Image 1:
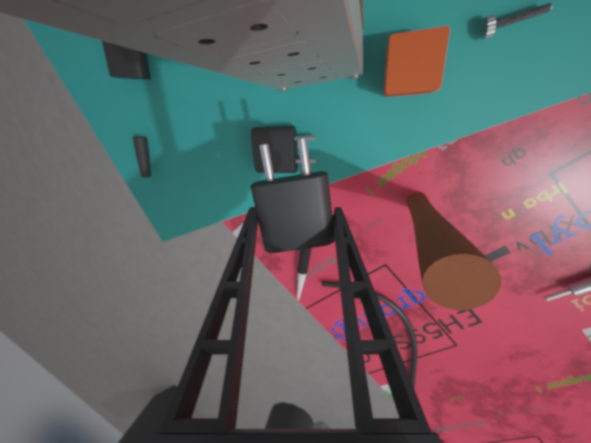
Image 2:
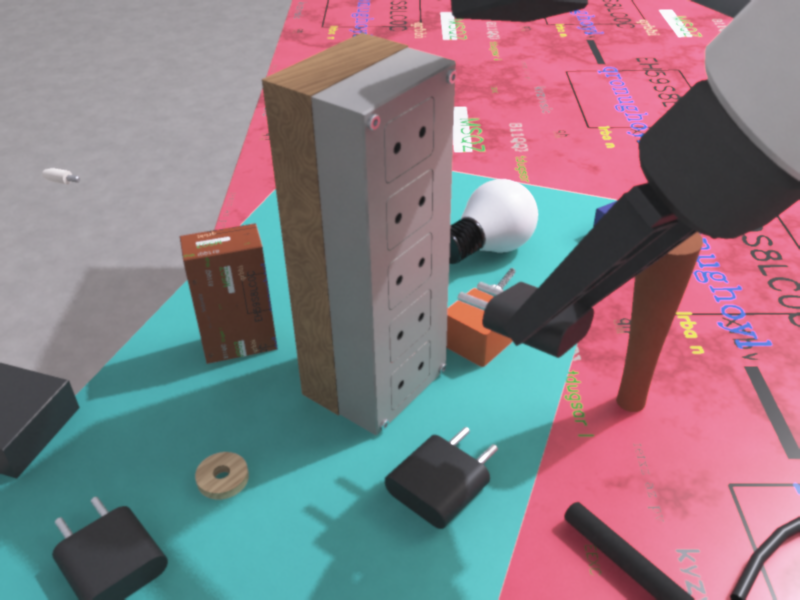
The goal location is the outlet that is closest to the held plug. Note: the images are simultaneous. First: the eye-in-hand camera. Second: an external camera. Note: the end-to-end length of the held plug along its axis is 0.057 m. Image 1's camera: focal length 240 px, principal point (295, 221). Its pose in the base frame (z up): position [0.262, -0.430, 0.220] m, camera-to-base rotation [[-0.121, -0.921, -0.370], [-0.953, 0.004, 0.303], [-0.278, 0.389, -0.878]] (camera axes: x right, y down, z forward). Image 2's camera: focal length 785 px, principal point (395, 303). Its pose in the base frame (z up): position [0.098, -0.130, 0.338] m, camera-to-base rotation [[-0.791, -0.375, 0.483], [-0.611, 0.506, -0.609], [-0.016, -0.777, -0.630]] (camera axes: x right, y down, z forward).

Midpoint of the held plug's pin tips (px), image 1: (282, 141)
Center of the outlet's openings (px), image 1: (273, 58)
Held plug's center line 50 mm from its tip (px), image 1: (297, 233)
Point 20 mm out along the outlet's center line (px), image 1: (280, 107)
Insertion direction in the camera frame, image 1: [-0.12, -0.92, -0.37]
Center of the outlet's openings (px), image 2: (410, 271)
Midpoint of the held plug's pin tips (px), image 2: (469, 290)
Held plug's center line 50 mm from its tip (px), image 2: (563, 327)
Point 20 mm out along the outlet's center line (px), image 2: (442, 285)
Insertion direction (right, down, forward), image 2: [-0.79, -0.38, 0.48]
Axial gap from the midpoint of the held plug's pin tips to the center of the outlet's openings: 35.4 mm
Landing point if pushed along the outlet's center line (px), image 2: (410, 265)
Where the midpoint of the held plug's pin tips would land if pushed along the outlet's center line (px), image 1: (271, 56)

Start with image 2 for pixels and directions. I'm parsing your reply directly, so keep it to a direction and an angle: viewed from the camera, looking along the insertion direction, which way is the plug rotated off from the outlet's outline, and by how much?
clockwise 16.4°

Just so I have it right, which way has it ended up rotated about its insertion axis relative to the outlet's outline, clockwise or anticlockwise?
Clockwise

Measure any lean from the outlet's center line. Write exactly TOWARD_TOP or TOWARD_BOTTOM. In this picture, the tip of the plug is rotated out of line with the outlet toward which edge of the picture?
TOWARD_BOTTOM

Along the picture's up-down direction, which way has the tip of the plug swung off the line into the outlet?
Downward

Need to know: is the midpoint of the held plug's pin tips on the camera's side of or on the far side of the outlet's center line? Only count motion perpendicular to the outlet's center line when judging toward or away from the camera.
Camera's side

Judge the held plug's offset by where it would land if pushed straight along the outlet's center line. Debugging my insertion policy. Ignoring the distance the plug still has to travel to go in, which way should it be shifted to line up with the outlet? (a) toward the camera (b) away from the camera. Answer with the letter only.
b
